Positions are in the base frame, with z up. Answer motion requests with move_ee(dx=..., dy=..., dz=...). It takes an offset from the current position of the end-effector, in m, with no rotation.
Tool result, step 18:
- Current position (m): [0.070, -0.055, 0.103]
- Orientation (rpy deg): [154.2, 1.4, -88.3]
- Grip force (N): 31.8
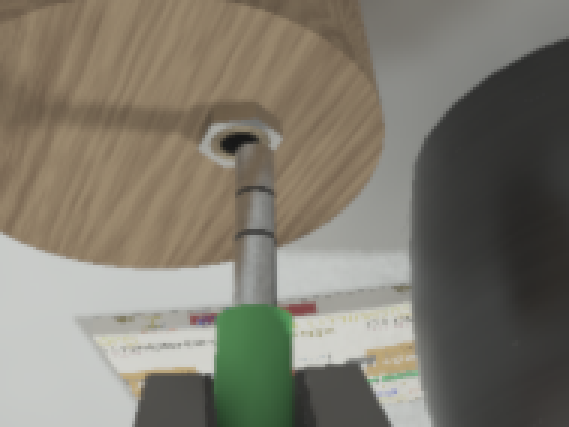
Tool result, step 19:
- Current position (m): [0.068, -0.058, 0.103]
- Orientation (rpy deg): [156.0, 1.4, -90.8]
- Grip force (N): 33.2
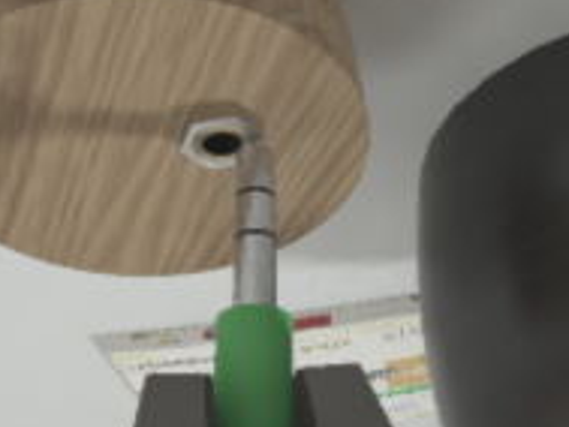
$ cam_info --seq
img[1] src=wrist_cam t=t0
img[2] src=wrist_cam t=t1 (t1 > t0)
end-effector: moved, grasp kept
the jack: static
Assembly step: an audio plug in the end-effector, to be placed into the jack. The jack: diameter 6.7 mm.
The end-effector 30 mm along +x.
move_ee(dx=0.030, dy=0.000, dz=0.000)
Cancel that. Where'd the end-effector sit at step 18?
[0.070, -0.055, 0.103]
